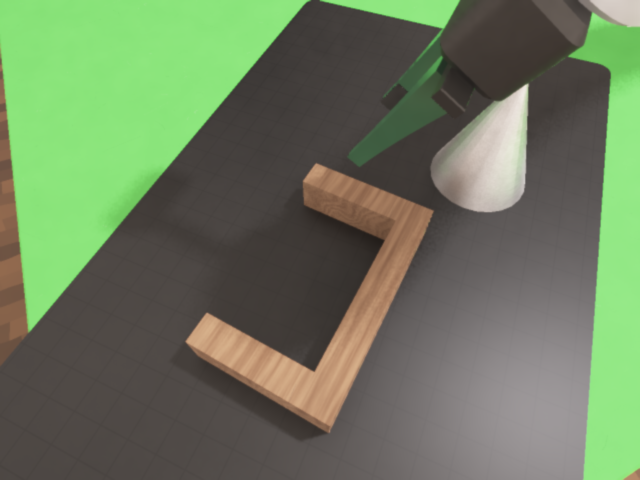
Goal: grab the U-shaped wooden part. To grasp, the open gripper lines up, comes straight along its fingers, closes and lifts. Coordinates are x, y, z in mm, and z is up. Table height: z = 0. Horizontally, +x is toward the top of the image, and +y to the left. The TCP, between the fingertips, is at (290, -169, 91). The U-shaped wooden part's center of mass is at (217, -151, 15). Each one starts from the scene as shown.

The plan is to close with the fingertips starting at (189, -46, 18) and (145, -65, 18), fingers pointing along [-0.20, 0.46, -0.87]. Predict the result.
It slips out as the fingers close.

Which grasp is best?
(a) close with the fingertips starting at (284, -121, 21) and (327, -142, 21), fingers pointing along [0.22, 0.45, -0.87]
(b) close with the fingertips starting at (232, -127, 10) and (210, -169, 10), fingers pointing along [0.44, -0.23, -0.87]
(a)

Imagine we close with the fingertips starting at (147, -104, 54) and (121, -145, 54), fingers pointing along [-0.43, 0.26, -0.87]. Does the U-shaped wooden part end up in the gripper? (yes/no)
no

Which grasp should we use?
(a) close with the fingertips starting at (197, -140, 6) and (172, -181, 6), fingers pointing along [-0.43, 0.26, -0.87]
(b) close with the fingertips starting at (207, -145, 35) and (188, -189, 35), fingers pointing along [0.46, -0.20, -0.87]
(a)

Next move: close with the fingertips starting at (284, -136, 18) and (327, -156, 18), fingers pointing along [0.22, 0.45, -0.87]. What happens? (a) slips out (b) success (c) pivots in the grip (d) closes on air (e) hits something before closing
b

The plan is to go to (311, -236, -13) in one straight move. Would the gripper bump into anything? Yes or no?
Yes
